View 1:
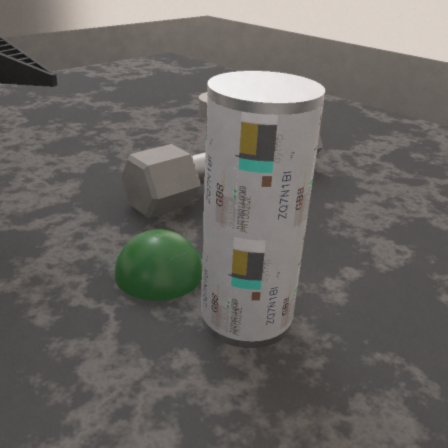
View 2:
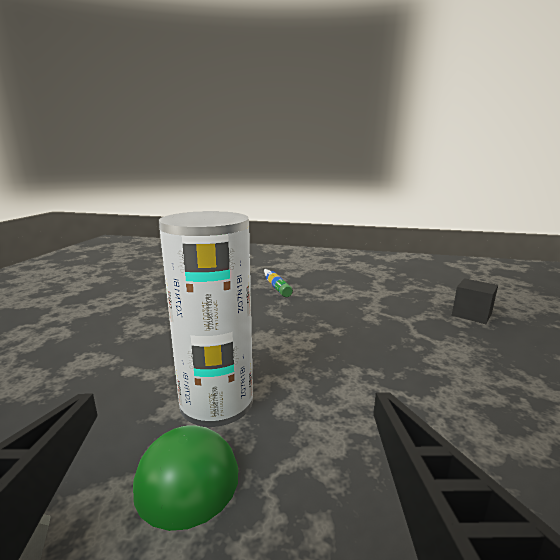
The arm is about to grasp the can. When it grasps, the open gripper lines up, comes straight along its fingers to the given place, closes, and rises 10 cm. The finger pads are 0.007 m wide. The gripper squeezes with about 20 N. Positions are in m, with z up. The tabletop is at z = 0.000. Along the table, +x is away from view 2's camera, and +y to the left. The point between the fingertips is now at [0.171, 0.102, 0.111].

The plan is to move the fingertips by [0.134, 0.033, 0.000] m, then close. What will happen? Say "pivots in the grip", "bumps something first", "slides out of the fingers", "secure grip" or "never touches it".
secure grip

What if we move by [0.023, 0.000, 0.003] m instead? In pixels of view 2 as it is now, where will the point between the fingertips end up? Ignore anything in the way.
[244, 348]

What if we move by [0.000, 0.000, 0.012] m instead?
[235, 363]

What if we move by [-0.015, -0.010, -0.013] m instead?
[274, 493]

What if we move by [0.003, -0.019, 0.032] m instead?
[312, 283]

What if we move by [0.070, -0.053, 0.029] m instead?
[380, 235]

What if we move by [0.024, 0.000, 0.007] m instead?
[243, 336]

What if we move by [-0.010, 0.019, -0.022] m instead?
[157, 500]
